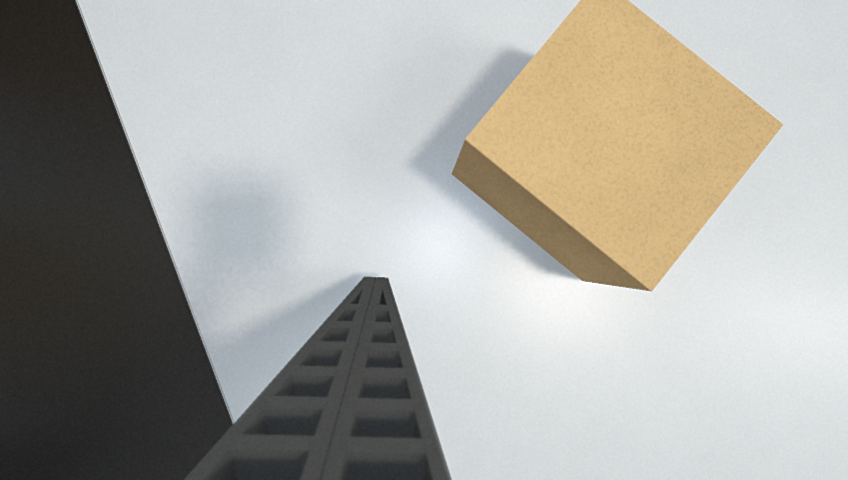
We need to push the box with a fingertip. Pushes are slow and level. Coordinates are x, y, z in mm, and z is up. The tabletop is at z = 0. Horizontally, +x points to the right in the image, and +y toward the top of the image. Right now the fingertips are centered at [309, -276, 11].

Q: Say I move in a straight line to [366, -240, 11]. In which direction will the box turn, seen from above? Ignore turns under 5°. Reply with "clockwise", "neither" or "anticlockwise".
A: neither
